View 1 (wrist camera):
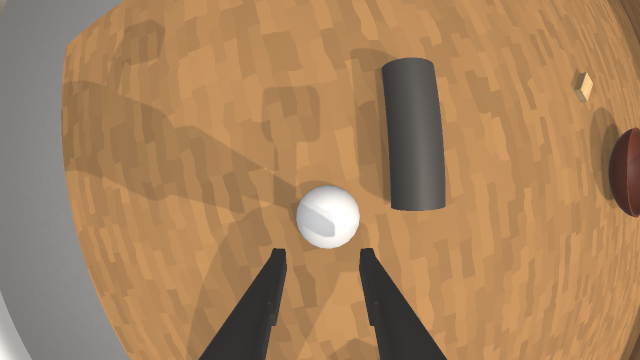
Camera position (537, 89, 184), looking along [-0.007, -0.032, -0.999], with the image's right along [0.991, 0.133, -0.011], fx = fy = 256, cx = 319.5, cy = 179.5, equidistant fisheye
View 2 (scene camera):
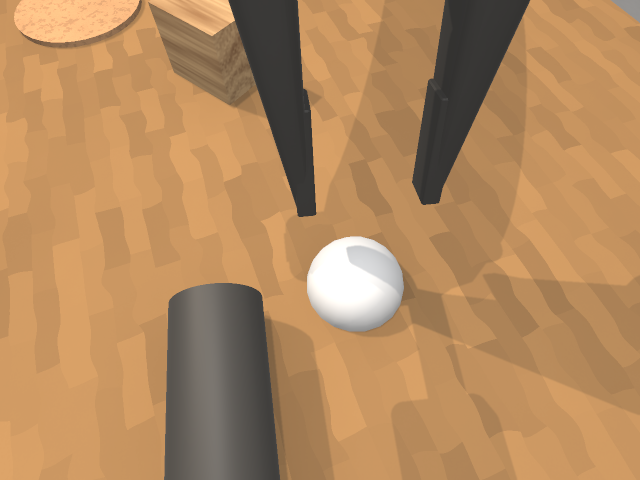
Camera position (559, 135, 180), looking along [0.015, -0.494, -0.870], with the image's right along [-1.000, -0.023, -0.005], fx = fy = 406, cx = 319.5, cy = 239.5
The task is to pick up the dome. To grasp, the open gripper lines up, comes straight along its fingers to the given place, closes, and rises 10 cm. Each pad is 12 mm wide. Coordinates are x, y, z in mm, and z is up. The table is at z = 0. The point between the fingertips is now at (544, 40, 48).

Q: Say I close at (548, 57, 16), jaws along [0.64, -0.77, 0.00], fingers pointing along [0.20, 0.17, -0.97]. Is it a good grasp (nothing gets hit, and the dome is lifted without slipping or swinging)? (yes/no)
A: no
